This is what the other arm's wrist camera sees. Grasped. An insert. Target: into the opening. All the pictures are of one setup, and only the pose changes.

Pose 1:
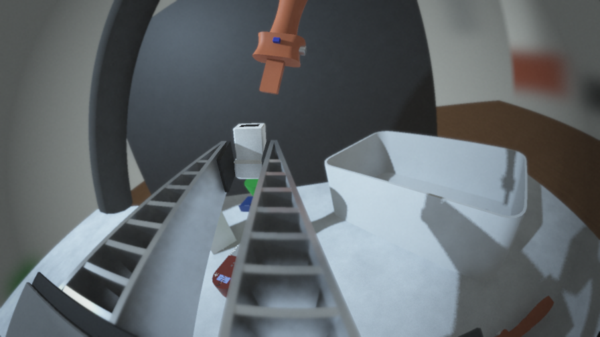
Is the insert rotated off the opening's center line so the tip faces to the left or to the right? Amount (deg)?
15° left

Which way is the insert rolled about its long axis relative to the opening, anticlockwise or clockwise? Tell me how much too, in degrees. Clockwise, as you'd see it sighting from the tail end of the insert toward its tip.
9° clockwise

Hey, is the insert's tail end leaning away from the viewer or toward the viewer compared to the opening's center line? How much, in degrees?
12° away
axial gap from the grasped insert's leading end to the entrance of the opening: 0.0147 m

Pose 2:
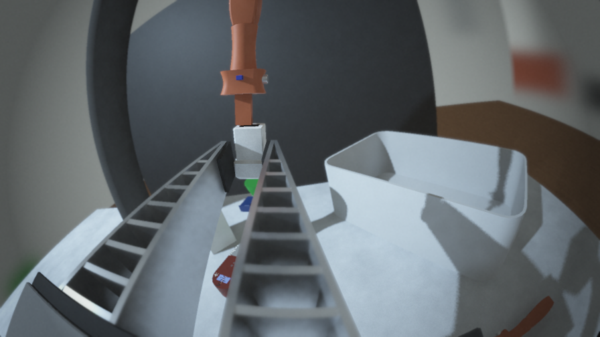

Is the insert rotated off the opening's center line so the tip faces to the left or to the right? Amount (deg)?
2° left

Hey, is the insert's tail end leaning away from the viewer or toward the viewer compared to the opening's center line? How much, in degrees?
6° away
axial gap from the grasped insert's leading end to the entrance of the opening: 0.0003 m

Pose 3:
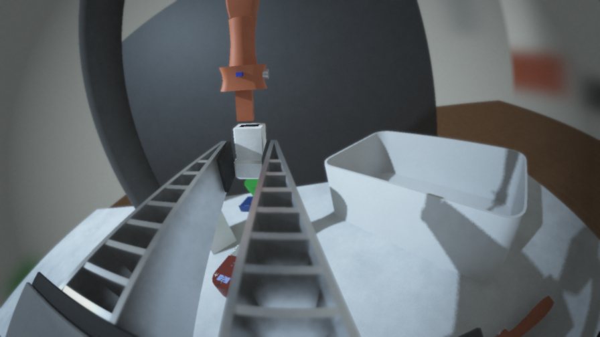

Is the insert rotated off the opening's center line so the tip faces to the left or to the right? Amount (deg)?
0°

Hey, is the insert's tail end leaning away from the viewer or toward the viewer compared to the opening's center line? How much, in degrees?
0°
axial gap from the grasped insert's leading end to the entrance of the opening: 0.0023 m

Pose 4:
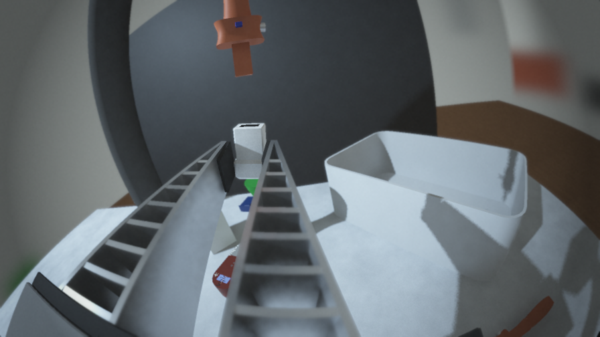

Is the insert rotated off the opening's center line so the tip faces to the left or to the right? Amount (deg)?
6° right

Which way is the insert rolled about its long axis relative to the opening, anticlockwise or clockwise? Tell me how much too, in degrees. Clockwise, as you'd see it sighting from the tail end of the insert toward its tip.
16° anticlockwise

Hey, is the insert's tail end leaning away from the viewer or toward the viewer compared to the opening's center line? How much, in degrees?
4° away
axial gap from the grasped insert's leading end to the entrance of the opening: 0.0222 m

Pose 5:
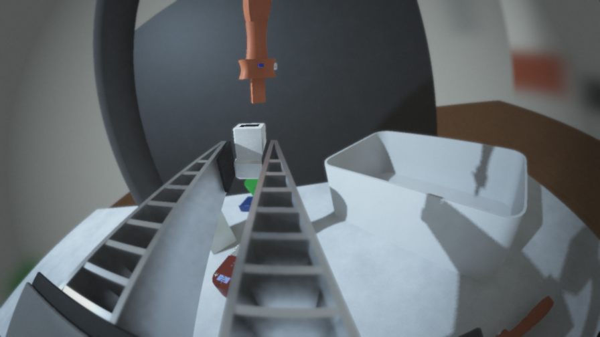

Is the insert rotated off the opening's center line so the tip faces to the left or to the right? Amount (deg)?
0°

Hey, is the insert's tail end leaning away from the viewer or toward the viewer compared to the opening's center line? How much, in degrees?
1° toward
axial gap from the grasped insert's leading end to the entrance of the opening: 0.0070 m

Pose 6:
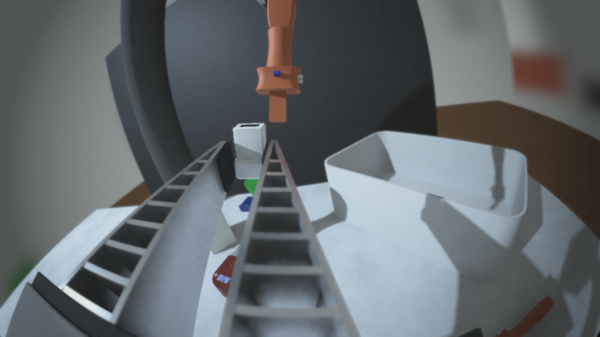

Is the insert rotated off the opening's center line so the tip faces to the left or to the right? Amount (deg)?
4° left

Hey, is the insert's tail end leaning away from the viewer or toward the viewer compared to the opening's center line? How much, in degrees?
17° away
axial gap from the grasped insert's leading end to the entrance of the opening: 0.0010 m

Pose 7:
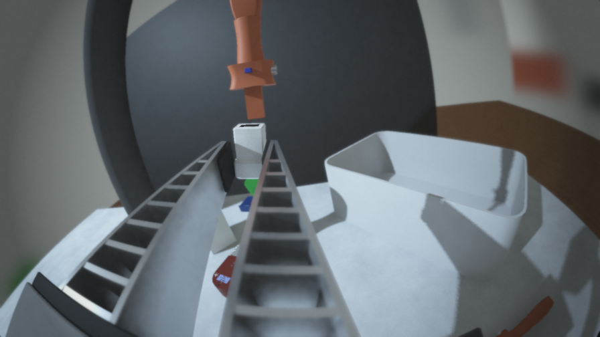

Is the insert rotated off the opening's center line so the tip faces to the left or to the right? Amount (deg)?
4° right

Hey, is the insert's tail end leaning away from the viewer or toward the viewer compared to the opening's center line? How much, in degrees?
6° away
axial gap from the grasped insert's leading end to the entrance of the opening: 0.0033 m

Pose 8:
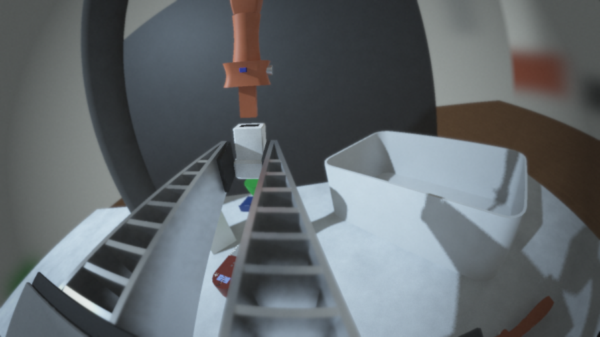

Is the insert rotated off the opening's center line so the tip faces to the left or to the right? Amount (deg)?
0°

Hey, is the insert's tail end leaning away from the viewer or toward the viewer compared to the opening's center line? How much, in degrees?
0°
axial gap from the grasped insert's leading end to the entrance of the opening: 0.0039 m
